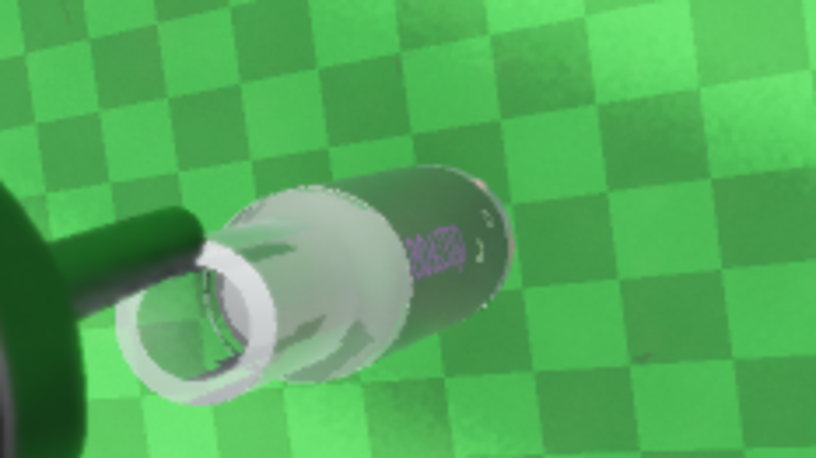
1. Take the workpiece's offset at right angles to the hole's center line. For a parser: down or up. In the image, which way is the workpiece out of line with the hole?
up
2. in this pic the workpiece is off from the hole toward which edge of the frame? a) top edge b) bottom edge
a
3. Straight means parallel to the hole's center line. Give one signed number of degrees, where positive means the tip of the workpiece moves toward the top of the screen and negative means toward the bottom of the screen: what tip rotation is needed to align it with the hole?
-4
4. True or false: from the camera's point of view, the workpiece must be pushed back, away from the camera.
True
